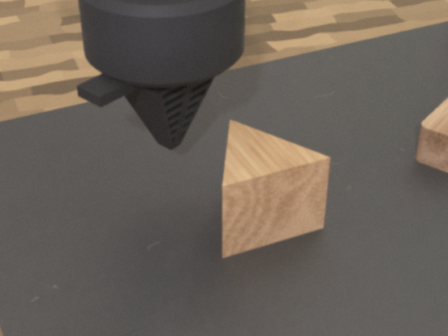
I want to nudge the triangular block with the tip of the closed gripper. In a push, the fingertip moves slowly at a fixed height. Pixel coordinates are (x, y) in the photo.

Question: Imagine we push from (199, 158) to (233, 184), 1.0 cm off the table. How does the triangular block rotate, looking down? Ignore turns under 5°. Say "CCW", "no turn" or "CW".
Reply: CW
